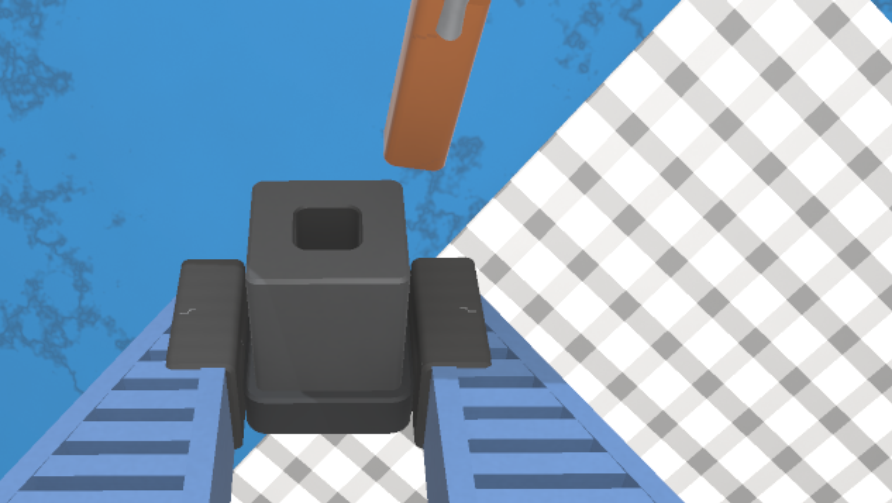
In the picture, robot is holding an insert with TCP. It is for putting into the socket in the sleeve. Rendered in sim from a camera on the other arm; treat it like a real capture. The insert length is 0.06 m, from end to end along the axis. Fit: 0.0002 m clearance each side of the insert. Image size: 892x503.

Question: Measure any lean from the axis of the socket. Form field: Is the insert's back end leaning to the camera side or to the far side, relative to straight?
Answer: The back end leans 4° to the camera side.

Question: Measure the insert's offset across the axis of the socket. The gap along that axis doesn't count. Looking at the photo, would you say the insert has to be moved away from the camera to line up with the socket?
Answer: No

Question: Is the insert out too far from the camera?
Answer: Yes

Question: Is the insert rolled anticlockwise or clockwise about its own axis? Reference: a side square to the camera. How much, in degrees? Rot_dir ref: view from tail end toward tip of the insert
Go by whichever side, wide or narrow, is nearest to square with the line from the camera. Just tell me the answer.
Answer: Anticlockwise, 9 degrees

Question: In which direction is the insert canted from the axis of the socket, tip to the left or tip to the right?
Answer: Left

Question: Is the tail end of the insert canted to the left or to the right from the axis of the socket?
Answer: Right
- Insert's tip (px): (413, 149)
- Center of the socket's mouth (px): (327, 226)
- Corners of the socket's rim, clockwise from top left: (295, 206), (359, 205), (361, 248), (294, 248)
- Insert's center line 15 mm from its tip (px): (444, 24)
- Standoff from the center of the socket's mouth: 6 mm
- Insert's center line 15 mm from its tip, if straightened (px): (423, 17)
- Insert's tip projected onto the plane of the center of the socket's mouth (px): (410, 190)
